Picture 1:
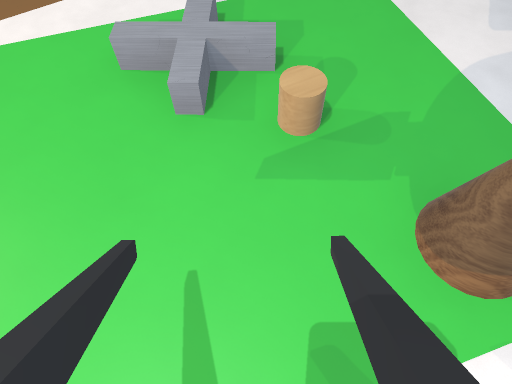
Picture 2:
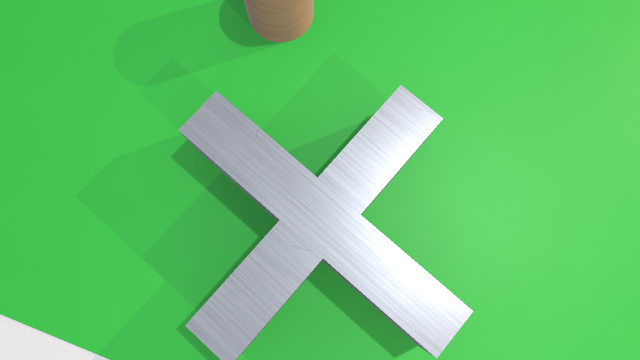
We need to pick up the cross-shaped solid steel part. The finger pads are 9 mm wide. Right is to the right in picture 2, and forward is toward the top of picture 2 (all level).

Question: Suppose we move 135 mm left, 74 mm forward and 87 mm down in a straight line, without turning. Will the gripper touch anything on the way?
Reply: Yes
